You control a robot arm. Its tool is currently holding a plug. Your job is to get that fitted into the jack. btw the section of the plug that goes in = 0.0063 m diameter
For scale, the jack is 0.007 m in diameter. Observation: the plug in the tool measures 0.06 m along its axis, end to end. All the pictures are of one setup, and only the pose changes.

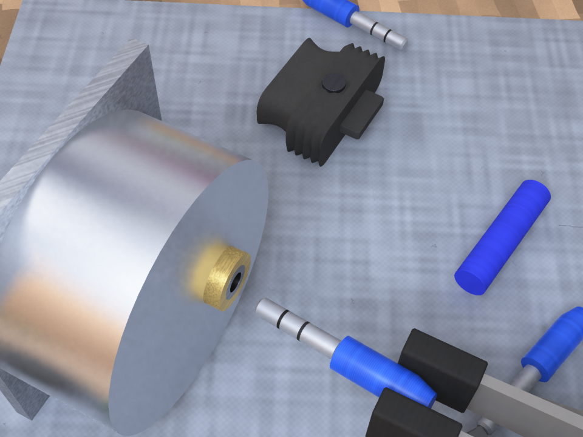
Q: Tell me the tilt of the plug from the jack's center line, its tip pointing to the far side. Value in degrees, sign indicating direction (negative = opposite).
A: 9
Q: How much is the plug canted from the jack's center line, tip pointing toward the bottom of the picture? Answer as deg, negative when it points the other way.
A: -4
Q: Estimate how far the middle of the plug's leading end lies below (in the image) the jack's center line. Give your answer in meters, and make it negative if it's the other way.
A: 0.003
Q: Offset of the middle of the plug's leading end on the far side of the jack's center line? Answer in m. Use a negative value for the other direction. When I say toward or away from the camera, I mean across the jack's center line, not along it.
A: -0.001
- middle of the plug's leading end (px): [259, 305]
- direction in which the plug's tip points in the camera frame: [-0.82, -0.42, 0.40]

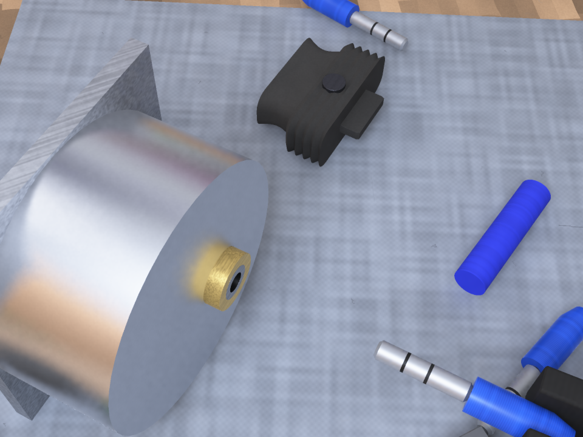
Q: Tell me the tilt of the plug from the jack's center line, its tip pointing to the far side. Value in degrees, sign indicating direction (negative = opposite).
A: 0
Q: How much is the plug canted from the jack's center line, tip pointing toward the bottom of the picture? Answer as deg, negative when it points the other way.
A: -1
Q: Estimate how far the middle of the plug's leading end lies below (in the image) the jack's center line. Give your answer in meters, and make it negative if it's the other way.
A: 0.000
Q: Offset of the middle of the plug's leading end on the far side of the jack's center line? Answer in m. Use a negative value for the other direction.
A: 0.000
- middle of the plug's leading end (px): [376, 348]
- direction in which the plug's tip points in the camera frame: [-0.88, -0.40, 0.24]

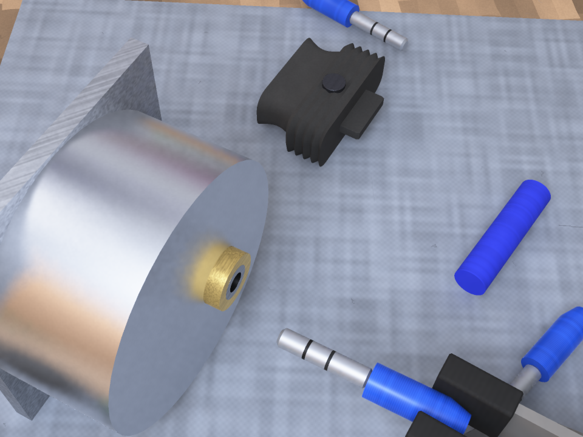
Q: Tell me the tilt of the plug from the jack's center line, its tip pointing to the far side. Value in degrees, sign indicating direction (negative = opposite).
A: 0
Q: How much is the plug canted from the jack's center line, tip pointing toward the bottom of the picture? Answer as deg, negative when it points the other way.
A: 0
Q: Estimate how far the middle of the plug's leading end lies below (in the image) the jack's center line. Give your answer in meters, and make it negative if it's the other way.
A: 0.009
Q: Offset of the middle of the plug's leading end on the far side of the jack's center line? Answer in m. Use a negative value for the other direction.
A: -0.003
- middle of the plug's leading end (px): [280, 336]
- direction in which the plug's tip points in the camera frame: [-0.89, -0.39, 0.24]

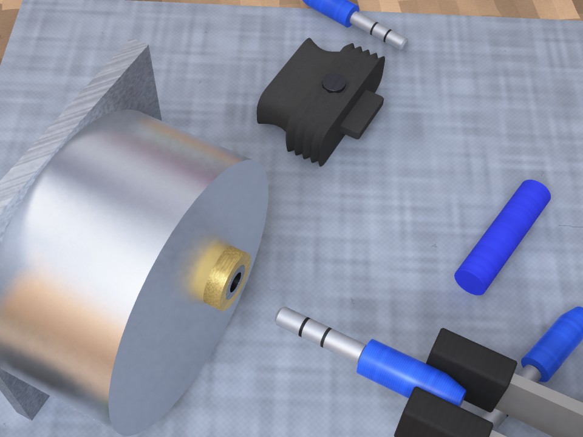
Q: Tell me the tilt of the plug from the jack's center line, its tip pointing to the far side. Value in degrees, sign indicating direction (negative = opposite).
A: 7
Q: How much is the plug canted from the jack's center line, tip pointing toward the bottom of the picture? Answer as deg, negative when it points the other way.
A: 0
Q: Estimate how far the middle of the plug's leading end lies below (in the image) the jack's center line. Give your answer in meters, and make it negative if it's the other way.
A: 0.003
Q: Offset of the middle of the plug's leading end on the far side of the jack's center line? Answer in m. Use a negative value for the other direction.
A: -0.002
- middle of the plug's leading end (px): [278, 314]
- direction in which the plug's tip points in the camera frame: [-0.86, -0.37, 0.36]

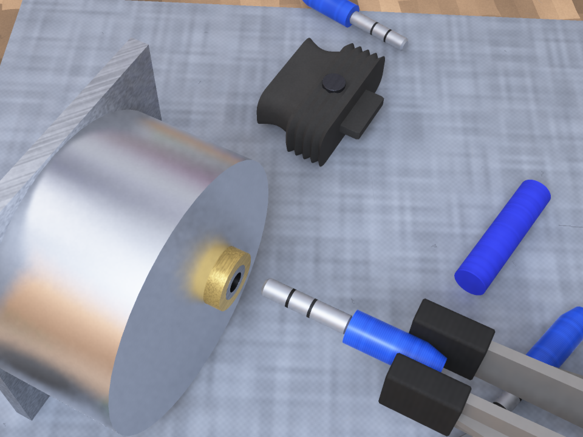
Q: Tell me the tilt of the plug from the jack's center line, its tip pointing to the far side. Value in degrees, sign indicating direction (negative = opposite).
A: 0
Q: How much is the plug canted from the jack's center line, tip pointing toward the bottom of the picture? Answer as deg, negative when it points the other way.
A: 0
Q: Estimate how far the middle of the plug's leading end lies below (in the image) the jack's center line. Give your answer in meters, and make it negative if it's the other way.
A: -0.003
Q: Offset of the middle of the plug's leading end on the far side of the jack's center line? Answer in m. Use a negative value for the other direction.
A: 0.002
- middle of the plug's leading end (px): [264, 285]
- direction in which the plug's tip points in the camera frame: [-0.89, -0.39, 0.24]

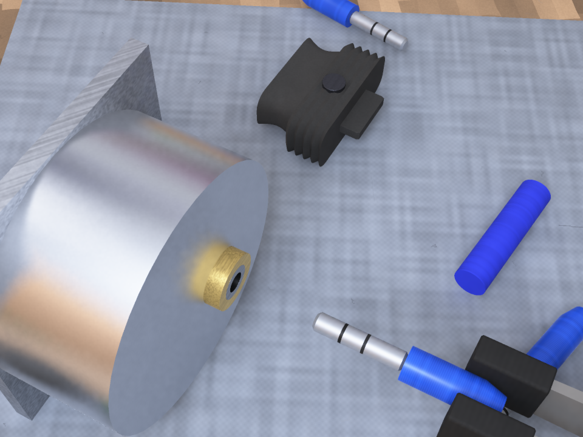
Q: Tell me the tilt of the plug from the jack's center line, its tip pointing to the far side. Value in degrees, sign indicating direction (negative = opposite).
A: 0
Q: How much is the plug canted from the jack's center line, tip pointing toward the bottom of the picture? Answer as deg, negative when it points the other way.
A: 0
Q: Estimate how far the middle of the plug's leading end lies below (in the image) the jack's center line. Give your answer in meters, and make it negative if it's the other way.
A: 0.000
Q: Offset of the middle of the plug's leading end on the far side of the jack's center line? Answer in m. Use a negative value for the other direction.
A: 0.000
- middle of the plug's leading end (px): [315, 320]
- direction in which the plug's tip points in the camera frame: [-0.89, -0.39, 0.24]

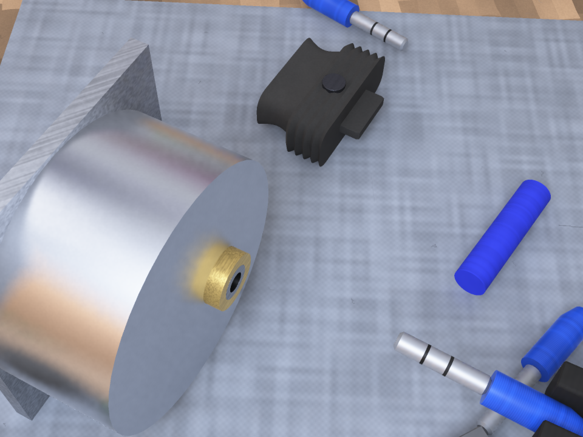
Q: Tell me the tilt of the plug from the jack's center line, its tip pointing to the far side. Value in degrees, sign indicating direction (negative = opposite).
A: -4
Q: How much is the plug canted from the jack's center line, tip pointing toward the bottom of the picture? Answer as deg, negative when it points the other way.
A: -2
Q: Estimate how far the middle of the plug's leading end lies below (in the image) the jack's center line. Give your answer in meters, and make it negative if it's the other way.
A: -0.005
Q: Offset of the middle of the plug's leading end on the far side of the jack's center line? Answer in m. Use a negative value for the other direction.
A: 0.001
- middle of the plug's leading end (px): [396, 339]
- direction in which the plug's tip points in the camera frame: [-0.88, -0.44, 0.17]

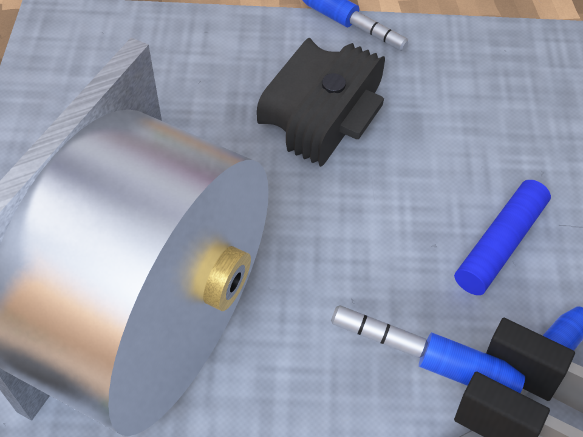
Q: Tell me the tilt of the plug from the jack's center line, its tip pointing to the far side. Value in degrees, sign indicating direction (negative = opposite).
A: -8
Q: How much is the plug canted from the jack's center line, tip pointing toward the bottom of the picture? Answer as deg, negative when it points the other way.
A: 4
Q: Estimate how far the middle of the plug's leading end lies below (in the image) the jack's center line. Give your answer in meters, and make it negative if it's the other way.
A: -0.004
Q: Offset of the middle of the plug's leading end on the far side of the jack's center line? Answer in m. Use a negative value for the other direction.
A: 0.002
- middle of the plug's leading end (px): [333, 313]
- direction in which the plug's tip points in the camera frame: [-0.93, -0.35, 0.10]
